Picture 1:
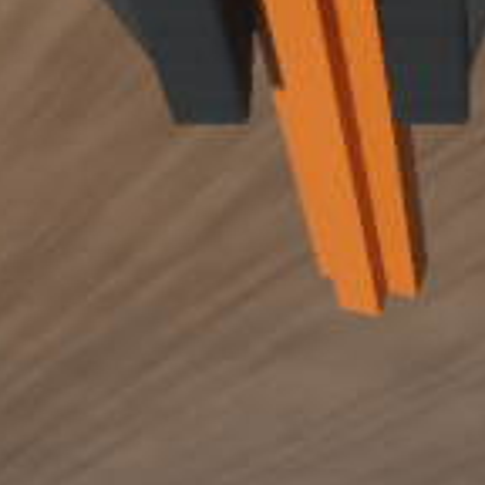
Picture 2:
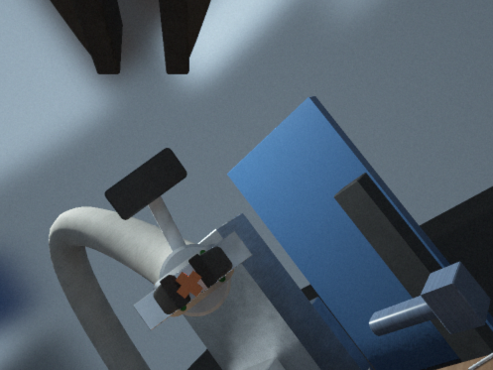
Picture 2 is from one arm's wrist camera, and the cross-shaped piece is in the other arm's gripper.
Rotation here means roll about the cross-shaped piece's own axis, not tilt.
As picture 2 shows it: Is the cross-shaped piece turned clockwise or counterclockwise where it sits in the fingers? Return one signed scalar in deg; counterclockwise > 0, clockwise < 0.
+15.7
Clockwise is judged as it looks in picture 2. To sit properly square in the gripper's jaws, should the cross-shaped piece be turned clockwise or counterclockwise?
Clockwise
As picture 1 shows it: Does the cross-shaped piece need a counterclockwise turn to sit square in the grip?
Yes
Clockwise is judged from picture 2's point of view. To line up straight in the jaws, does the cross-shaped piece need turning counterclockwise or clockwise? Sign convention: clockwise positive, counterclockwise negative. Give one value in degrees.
+15.7
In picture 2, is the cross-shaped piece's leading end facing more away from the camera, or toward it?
Toward
